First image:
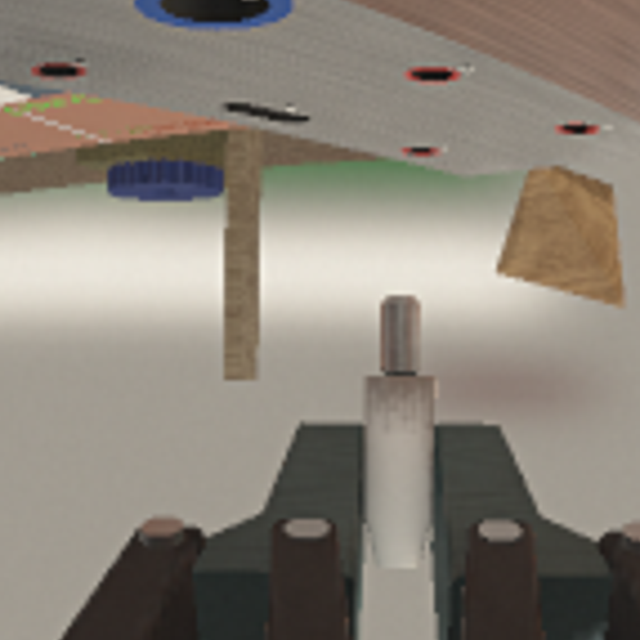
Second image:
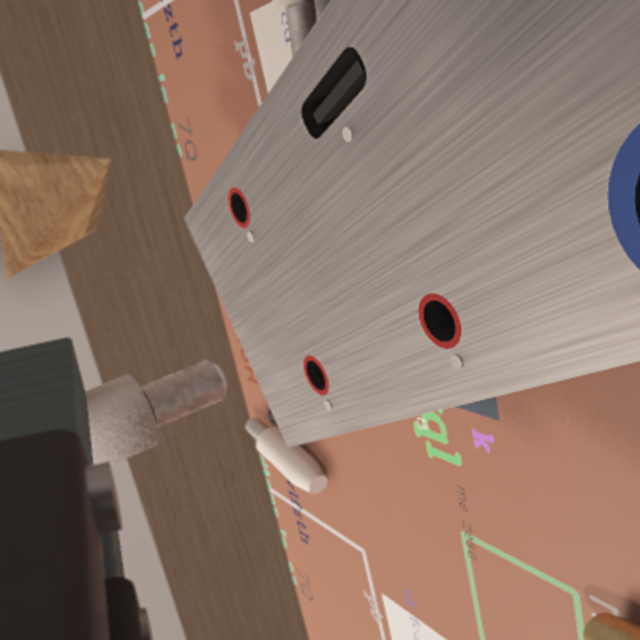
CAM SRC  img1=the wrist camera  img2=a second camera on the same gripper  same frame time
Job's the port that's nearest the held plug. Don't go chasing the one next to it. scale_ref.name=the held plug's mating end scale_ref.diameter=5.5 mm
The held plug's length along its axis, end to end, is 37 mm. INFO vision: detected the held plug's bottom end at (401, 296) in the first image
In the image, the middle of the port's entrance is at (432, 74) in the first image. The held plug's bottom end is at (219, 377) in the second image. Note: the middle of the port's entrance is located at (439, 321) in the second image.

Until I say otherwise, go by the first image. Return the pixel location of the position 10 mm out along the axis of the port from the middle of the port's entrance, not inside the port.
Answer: (431, 143)

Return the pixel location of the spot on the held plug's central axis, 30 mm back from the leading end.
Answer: (398, 513)

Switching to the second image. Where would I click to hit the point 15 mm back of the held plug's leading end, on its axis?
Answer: (111, 422)

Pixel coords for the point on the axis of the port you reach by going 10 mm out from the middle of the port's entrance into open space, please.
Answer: (373, 348)

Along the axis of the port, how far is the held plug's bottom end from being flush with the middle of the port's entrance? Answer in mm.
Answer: 31 mm

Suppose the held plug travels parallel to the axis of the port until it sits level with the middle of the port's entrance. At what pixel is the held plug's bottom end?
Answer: (431, 290)

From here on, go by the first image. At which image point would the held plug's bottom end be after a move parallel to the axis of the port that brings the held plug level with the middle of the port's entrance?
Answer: (403, 77)

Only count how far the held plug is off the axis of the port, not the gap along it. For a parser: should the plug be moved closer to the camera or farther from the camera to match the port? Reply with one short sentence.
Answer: It should be moved closer to the camera.

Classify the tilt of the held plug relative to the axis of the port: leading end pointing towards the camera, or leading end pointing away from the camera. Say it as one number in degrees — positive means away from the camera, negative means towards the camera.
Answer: 0.0
